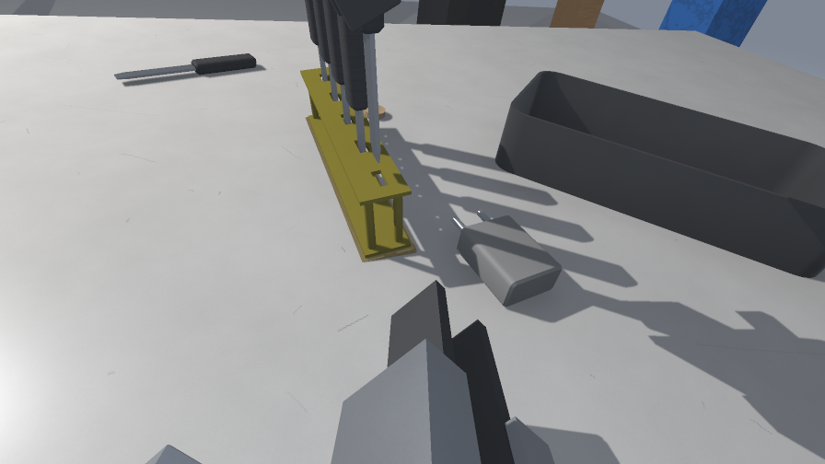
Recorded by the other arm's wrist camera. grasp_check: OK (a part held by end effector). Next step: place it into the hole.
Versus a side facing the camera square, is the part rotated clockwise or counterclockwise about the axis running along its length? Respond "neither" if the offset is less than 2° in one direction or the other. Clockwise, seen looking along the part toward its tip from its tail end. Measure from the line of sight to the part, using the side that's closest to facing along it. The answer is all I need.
counterclockwise

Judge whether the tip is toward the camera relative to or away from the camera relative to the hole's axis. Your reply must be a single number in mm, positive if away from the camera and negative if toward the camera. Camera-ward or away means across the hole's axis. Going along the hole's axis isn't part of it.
4

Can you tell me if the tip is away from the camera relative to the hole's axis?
yes
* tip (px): (376, 158)
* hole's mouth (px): (379, 178)
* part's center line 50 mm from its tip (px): (370, 60)
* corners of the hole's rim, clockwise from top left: (370, 172), (380, 170), (388, 184), (378, 187)
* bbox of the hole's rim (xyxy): [370, 170, 388, 187]
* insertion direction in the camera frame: [-0.01, 0.73, 0.68]
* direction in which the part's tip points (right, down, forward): [-0.01, 0.73, 0.68]
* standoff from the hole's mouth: 10 mm
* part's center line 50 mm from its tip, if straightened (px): (370, 60)
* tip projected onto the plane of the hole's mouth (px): (377, 174)
